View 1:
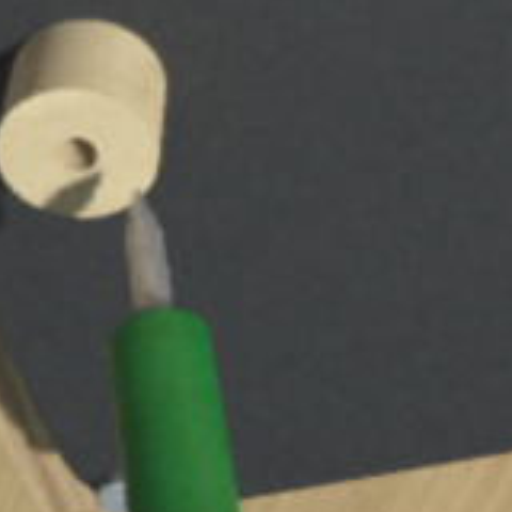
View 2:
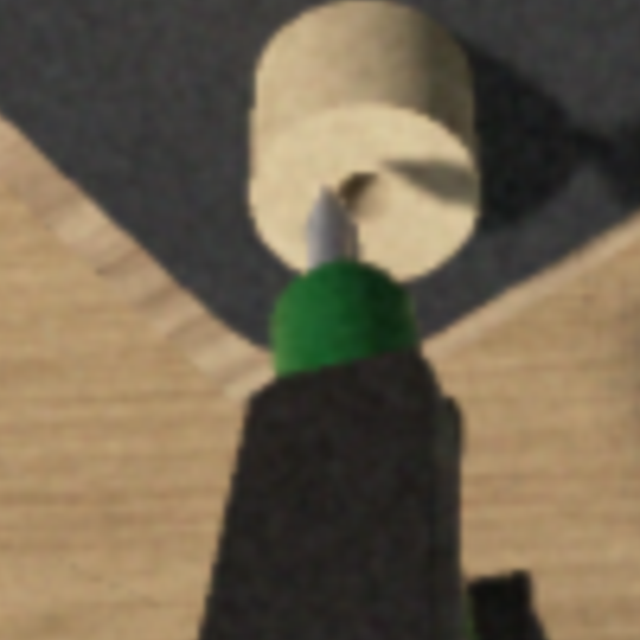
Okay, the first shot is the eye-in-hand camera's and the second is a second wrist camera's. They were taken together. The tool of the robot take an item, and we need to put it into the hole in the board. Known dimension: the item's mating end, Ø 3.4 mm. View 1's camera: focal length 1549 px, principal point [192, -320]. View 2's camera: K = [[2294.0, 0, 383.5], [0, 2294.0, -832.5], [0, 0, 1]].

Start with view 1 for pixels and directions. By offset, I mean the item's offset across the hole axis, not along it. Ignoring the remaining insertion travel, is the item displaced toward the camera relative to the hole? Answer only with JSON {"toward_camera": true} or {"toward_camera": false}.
{"toward_camera": true}
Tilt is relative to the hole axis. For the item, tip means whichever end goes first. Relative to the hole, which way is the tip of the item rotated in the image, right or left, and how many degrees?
Left, 13 degrees
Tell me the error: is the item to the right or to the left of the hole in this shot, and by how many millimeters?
To the right, 6 millimeters
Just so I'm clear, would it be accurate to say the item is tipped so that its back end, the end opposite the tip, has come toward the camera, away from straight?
No
